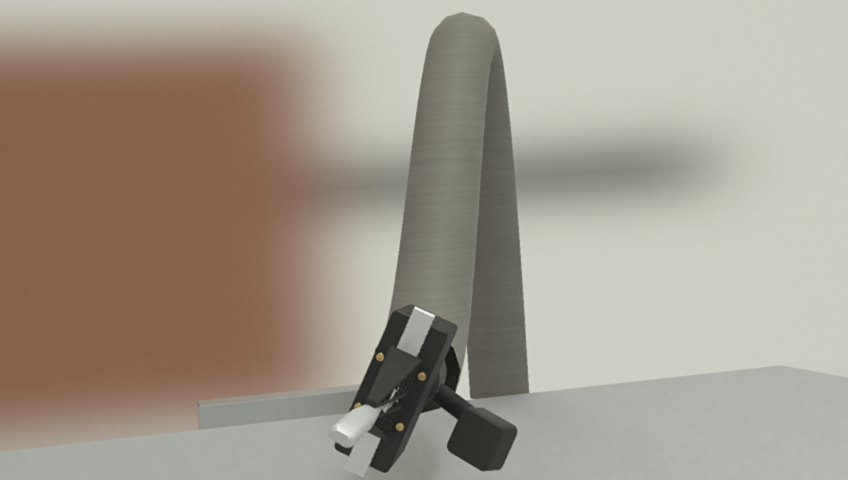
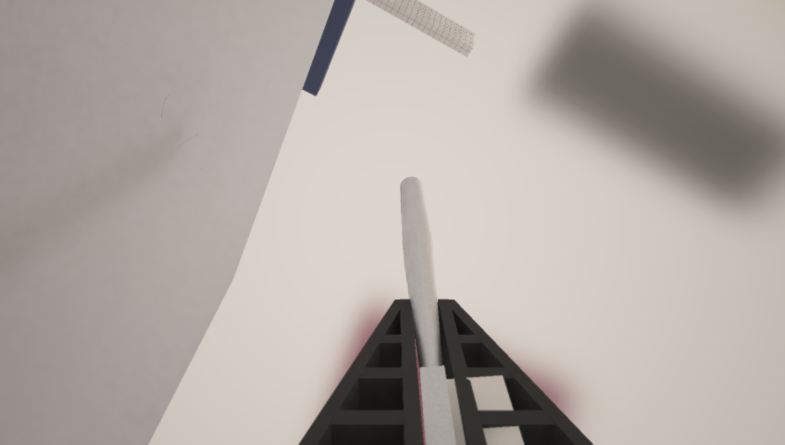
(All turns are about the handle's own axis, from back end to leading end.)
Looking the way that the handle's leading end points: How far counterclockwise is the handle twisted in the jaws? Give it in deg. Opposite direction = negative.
5

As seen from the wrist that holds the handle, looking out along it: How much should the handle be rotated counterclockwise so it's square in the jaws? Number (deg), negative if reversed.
-5

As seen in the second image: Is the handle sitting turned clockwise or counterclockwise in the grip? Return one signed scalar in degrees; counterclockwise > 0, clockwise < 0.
5

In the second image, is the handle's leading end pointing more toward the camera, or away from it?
Away

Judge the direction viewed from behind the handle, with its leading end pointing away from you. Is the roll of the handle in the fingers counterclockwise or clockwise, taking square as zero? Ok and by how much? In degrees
5 deg counterclockwise
